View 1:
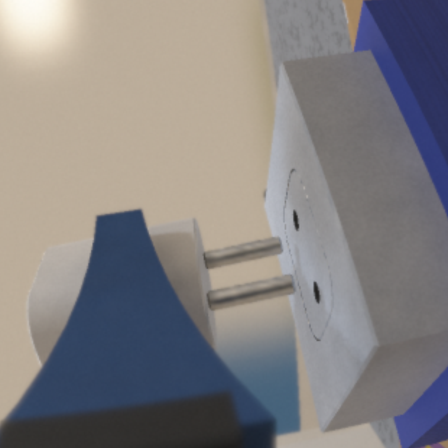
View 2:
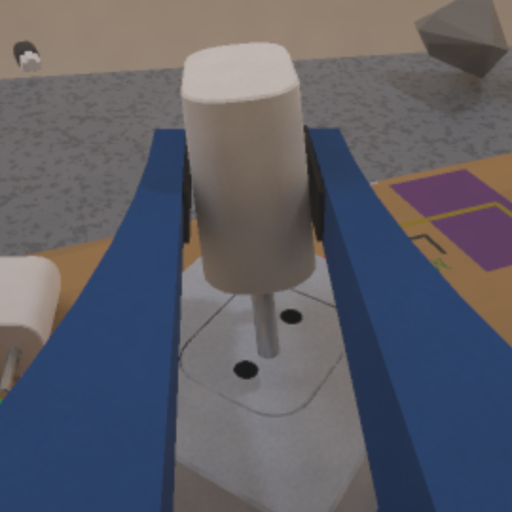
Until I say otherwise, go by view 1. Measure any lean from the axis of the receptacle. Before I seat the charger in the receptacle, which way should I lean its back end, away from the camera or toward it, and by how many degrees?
Toward the camera, by 8 degrees.

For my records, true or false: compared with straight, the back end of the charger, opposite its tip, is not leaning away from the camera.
False

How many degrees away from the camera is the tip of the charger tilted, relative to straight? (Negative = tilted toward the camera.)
-8°

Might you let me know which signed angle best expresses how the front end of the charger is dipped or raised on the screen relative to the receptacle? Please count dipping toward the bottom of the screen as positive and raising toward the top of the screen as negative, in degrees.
-2°

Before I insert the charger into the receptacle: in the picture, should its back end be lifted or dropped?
Lifted

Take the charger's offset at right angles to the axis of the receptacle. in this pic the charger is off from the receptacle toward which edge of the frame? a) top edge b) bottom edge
b

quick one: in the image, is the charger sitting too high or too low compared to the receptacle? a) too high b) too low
b
